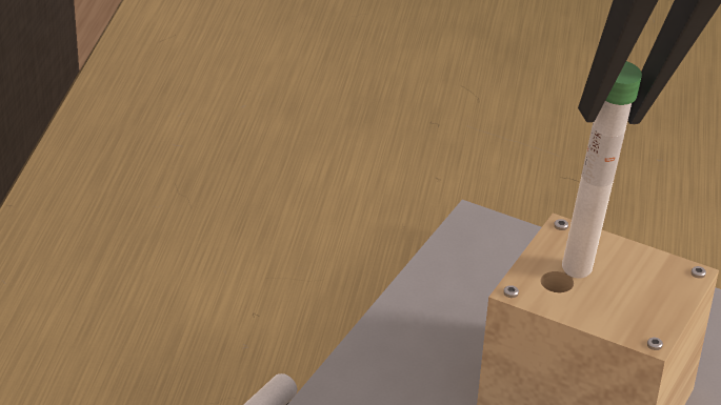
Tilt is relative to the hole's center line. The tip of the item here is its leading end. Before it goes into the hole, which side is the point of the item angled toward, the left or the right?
It's angled toward the left.
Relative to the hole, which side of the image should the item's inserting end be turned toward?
Right
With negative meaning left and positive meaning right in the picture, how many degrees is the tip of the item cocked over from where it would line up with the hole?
-3°
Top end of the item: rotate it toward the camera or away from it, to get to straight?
Away
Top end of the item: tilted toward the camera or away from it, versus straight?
Toward
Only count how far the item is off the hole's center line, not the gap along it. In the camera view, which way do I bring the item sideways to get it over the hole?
To the left
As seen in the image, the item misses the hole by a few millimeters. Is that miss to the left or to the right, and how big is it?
To the right, 5.8 mm
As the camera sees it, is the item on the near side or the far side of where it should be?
the far side
